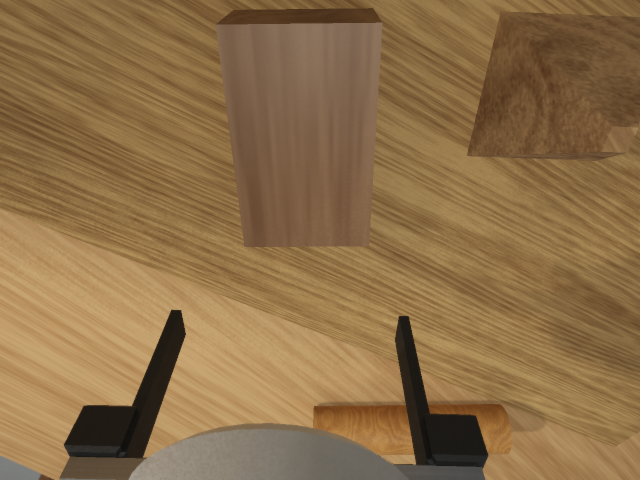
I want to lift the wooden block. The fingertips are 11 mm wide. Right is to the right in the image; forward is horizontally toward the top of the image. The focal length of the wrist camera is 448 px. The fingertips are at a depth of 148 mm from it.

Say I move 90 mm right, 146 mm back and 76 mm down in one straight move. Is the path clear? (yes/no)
no

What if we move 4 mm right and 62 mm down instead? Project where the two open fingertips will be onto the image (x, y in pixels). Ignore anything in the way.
(229, 221) and (387, 226)

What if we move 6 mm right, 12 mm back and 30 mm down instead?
(224, 287) and (399, 292)

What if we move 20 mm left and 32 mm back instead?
(143, 382) and (333, 387)
